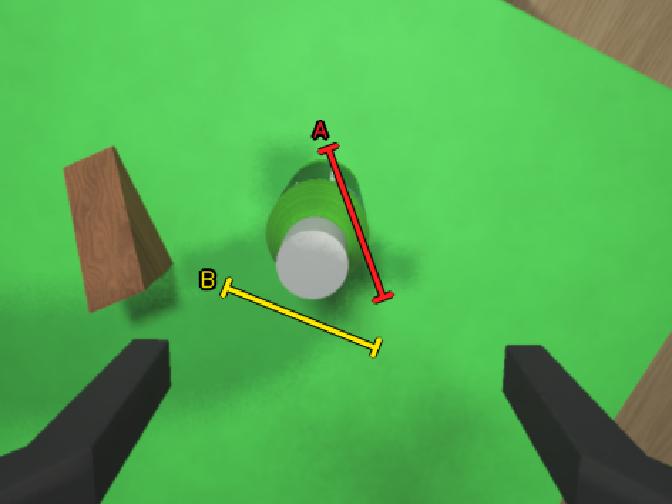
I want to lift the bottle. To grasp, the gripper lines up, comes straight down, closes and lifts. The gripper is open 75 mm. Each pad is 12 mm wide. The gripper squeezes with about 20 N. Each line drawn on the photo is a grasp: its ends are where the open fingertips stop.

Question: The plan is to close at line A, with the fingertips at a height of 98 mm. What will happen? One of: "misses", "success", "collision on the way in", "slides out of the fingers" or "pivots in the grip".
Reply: slides out of the fingers
